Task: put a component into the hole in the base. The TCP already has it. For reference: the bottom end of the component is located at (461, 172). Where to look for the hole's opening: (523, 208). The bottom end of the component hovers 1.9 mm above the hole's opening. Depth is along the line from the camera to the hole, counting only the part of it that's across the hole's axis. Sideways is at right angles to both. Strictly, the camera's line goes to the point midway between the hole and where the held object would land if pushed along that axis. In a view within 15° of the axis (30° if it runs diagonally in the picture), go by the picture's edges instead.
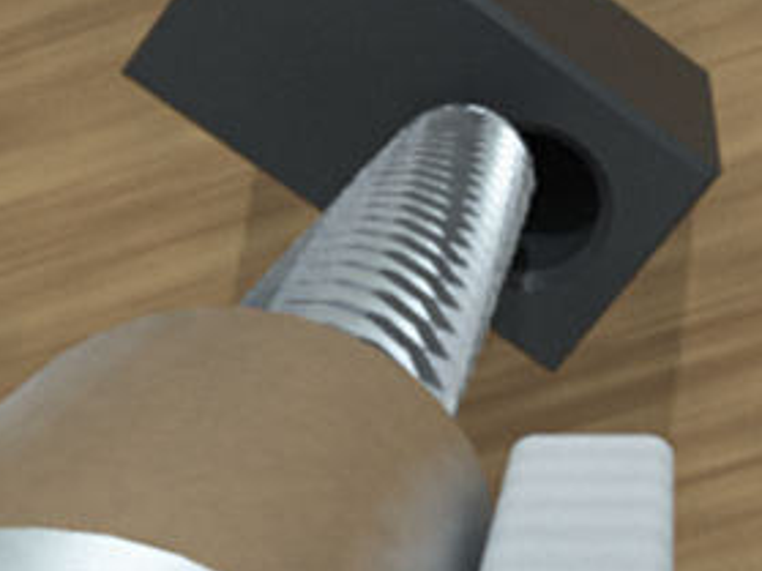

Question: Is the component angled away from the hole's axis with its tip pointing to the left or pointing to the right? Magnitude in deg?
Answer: Left, 1 degree

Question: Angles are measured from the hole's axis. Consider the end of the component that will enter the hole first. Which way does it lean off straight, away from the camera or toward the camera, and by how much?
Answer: Away from the camera, 4°

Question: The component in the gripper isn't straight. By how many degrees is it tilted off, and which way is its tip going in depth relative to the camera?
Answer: 4°, tip away from the camera

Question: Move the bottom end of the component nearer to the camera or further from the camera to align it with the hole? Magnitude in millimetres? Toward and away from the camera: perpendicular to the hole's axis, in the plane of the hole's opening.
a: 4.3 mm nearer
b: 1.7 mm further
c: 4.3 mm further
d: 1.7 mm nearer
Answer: b

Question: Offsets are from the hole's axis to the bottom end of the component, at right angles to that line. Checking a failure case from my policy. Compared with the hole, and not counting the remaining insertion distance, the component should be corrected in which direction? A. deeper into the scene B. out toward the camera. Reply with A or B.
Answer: A

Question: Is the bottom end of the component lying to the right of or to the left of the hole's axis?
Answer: Left

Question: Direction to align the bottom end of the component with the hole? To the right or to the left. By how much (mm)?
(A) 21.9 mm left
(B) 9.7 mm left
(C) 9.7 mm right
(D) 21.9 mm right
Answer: C

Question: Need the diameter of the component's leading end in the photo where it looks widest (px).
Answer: 135 px

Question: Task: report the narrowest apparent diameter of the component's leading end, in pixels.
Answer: 128 px

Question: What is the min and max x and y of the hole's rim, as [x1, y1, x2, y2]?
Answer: [446, 135, 599, 278]

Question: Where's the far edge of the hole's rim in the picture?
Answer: (490, 270)

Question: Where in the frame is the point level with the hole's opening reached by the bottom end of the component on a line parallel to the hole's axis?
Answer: (464, 167)

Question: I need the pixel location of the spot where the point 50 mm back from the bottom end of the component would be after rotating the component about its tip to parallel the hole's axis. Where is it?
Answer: (313, 410)
